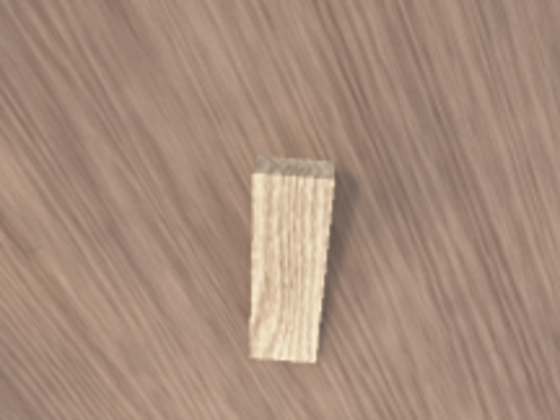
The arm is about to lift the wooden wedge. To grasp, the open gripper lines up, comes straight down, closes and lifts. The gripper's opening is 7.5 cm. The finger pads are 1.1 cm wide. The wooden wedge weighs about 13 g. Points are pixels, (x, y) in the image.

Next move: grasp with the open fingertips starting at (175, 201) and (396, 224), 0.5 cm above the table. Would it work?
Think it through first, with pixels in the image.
Way in: clear.
The fingers overlap it by 1.3 cm from their tips.
Width at the pads: 2.5 cm
Once gripped, the pads press on it head-on.
Weight: about 13 g
Center of mass: (289, 247), 1.1 cm horizontally from the middle of where it's gripped
The pads can hold that.
Answer: Yes
